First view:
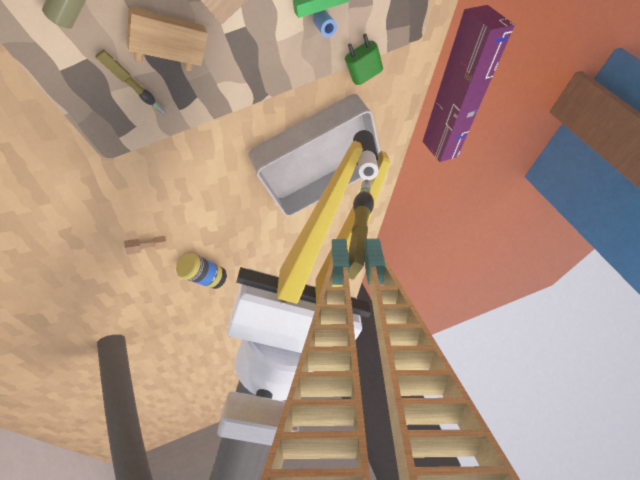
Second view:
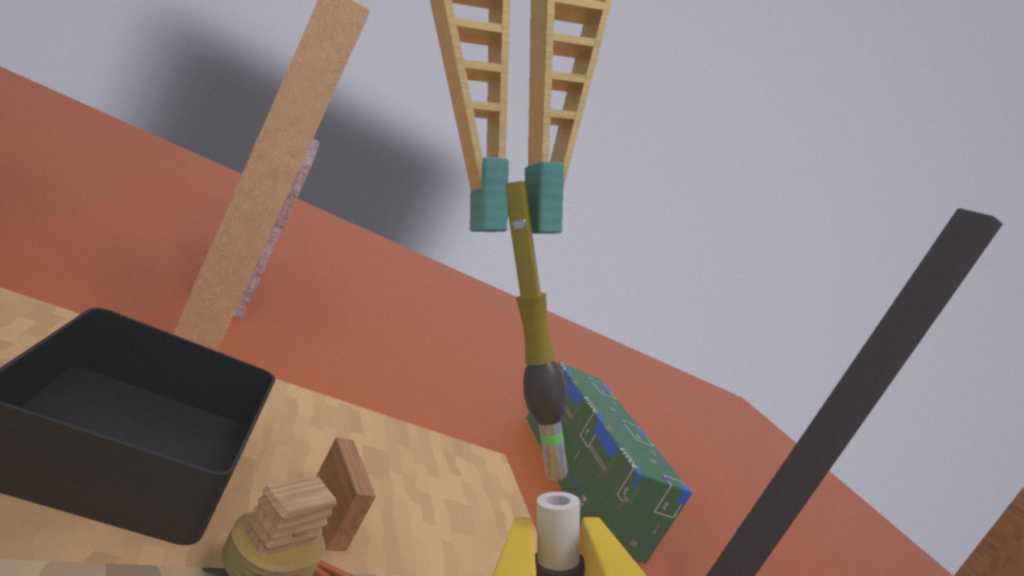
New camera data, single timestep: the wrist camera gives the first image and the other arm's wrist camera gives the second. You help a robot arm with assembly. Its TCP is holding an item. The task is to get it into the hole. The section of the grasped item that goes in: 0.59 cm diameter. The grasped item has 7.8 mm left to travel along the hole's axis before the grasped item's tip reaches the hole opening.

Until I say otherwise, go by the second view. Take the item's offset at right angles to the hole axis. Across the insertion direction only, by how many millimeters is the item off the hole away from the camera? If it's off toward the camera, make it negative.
-3.5 mm
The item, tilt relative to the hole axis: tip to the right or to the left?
Right
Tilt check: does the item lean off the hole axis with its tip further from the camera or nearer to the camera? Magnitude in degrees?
Further, 3°
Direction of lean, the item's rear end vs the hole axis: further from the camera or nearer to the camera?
Nearer
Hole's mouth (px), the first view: (368, 171)
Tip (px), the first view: (366, 182)
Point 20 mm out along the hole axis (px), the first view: (371, 188)
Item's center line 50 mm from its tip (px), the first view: (359, 233)
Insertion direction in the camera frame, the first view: [0.02, -0.62, 0.79]
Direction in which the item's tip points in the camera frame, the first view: [0.17, -0.60, 0.78]
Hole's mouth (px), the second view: (558, 500)
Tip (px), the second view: (557, 476)
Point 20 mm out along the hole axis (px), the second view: (558, 427)
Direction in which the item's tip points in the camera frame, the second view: [0.15, 0.98, 0.11]
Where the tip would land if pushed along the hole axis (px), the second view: (557, 505)
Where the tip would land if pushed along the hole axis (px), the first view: (365, 176)
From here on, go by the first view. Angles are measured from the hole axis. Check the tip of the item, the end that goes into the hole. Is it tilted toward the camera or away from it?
Away from it
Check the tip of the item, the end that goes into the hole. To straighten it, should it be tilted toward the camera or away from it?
Toward the camera
